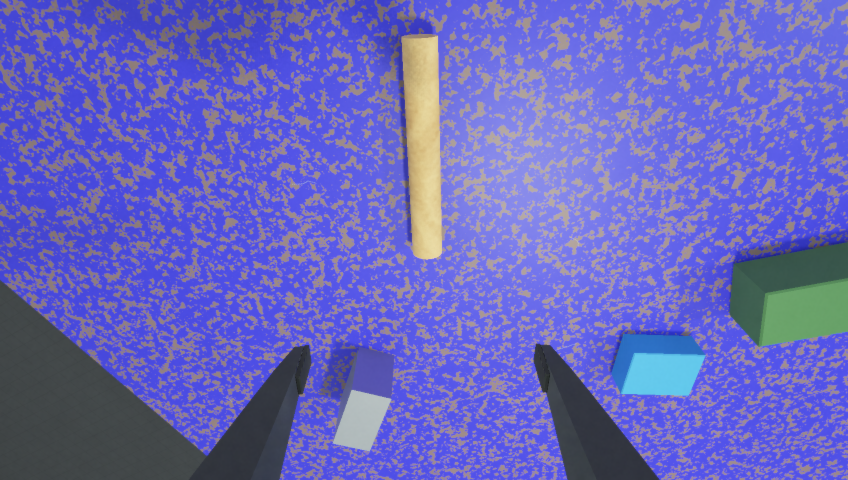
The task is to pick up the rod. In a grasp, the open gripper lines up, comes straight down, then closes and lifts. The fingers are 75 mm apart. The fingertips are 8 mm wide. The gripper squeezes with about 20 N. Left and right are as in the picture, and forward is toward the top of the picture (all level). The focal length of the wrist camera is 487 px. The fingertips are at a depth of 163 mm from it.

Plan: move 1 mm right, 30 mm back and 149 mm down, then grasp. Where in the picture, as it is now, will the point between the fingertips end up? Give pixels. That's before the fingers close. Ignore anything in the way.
(423, 227)

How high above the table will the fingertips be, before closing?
6 mm

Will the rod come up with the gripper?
Yes
